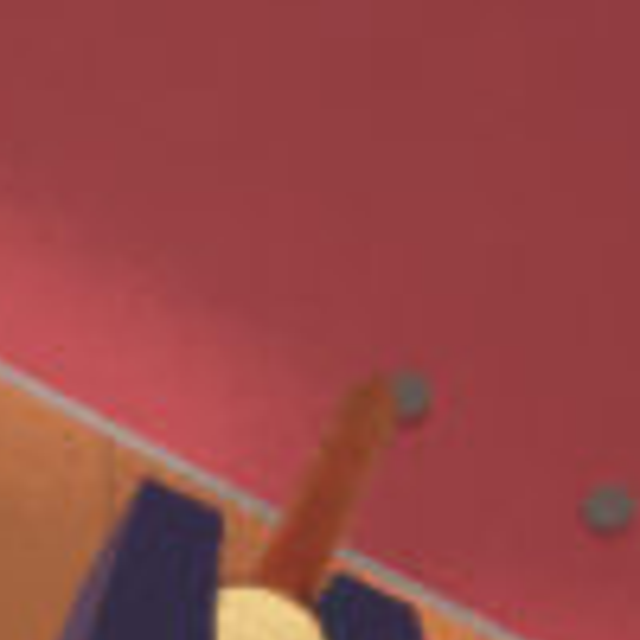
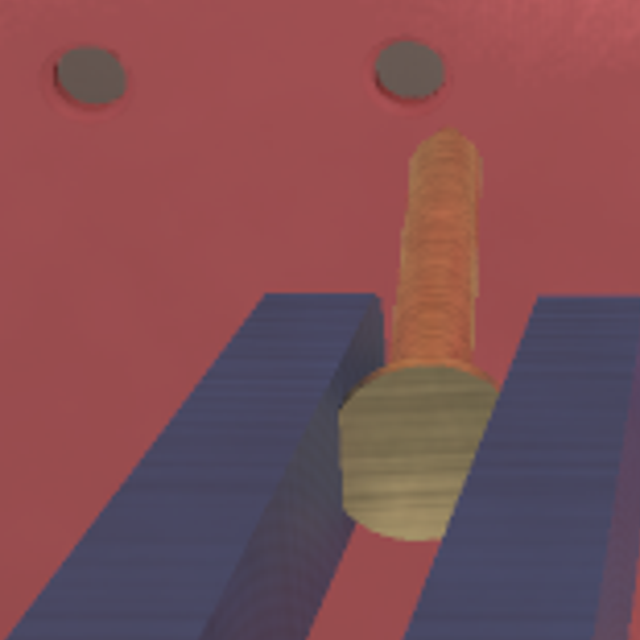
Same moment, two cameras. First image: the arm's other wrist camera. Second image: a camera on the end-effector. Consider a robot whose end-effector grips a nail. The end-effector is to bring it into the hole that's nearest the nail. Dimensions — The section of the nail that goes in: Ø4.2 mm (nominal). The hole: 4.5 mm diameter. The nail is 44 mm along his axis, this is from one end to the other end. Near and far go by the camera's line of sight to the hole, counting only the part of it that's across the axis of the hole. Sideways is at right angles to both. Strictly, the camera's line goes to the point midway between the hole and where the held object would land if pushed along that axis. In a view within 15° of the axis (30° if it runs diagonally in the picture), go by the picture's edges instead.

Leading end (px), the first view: [385, 374]
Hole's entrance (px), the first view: [404, 400]
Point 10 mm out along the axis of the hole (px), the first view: [400, 453]
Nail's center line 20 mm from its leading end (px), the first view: [333, 483]
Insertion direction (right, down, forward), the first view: [0.09, -0.41, 0.91]
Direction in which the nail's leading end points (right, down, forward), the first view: [0.23, -0.40, 0.89]
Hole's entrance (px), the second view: [407, 77]
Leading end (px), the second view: [448, 129]
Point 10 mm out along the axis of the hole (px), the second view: [379, 143]
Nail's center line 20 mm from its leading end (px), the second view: [439, 255]
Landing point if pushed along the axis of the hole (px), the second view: [456, 109]
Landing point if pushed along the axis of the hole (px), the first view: [387, 360]
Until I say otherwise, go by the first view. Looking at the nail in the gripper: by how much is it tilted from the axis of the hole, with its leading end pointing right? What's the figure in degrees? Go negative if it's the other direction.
+8
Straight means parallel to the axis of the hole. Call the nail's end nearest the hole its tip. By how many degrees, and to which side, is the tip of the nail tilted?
8° to the right
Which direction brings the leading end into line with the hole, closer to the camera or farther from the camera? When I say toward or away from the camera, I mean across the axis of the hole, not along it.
Farther
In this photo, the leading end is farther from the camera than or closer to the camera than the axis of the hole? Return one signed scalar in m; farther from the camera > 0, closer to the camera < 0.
-0.0034
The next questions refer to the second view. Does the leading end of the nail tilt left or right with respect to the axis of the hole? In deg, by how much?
5° left
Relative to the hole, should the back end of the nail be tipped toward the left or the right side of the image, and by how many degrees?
Toward the left side, 5 degrees
